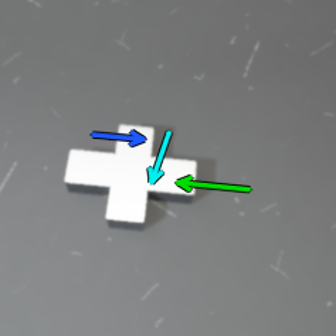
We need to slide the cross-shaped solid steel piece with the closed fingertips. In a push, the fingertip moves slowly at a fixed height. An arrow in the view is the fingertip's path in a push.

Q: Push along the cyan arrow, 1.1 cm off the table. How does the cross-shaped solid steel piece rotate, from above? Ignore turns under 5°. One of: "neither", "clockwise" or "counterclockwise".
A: clockwise
